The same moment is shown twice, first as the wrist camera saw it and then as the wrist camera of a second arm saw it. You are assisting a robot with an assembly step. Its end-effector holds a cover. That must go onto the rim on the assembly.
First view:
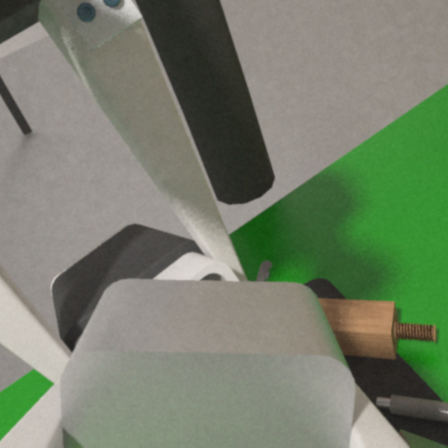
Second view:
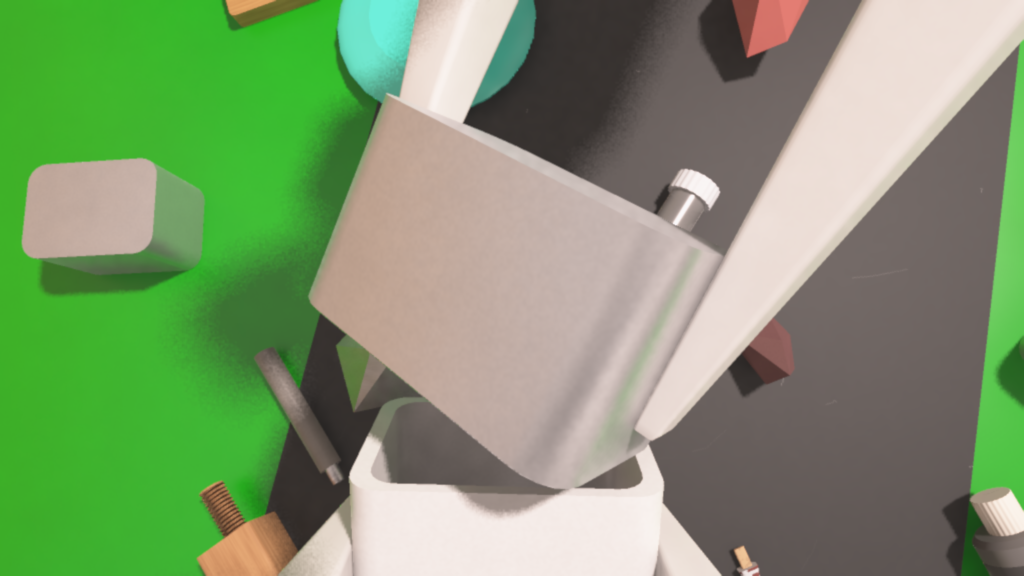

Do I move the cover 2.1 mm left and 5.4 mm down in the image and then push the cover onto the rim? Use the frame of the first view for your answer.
No. Tilt the cover's rear end 19° right and 13° up in the image, pivoting on its leading end. Roll it 35° counterclockwise, as seen from its rear end. Then make that move, and push it straight on.
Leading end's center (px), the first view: (209, 351)
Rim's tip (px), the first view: (185, 356)
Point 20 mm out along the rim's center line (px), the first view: (208, 381)
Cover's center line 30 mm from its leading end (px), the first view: (207, 430)
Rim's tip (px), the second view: (507, 439)
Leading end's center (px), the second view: (480, 368)
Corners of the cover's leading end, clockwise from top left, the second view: (289, 288), (440, 292), (658, 443), (551, 503)
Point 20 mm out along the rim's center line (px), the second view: (510, 331)
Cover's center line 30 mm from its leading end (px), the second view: (558, 203)
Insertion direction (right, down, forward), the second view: [-0.02, 0.97, 0.25]
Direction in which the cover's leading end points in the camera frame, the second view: [-0.41, 0.88, 0.23]
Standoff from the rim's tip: 14.5 mm
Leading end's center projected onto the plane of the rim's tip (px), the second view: (479, 448)
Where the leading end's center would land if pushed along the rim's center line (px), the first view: (193, 336)
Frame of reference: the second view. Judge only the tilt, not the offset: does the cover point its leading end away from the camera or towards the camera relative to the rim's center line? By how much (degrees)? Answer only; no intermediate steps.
Away, 1°
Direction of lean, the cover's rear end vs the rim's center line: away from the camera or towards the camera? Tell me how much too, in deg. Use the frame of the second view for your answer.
Towards, 1°
